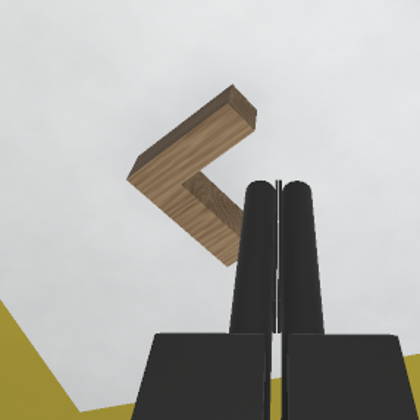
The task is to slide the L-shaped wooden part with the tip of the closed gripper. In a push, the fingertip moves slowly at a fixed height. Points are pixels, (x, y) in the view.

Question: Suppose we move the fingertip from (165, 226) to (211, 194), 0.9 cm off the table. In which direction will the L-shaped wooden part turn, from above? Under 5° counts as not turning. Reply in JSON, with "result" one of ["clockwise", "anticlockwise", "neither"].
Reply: {"result": "anticlockwise"}
